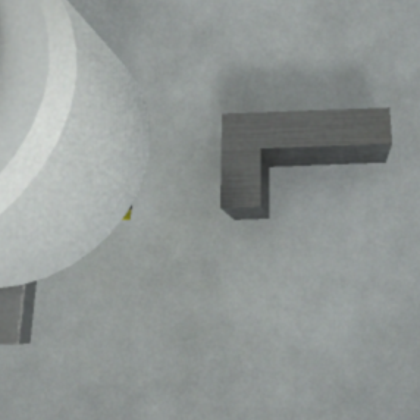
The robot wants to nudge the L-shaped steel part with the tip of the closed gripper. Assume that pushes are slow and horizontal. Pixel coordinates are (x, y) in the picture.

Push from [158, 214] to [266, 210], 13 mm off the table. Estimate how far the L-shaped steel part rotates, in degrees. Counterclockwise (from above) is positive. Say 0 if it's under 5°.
16
